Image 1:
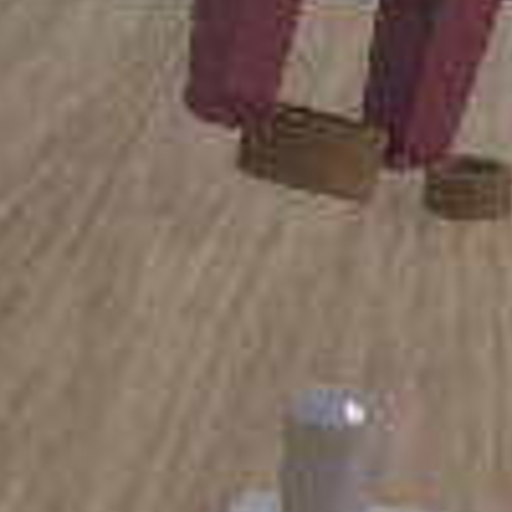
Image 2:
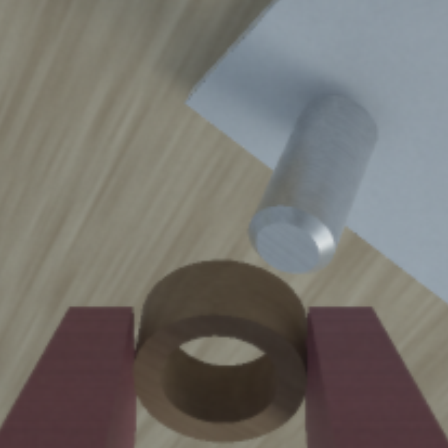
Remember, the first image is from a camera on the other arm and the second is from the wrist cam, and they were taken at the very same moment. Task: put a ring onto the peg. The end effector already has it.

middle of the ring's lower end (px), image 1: [302, 183]
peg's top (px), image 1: [327, 396]
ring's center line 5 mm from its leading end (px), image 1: [311, 147]
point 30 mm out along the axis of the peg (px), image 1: [334, 183]
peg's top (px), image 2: [287, 248]
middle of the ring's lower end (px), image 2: [224, 323]
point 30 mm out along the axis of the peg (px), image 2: [218, 412]
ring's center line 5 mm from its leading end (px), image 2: [221, 353]
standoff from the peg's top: 26.7 mm
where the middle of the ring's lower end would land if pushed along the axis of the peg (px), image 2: [288, 180]
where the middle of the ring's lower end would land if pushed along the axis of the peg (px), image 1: [296, 365]
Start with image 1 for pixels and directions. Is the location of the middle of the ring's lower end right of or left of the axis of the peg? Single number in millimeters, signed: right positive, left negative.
-4.3
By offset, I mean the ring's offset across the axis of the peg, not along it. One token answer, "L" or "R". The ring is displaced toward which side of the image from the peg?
L
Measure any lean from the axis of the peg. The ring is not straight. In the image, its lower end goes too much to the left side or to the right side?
left
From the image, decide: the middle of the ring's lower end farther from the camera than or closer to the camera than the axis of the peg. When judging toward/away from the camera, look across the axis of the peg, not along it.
farther
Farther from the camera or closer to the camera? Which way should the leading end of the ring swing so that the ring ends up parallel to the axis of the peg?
farther
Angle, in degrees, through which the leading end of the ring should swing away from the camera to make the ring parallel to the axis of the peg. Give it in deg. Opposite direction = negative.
10
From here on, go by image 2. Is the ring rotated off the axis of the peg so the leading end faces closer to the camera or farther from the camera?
farther
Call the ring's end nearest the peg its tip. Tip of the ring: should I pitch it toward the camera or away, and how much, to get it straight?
Toward, 9°
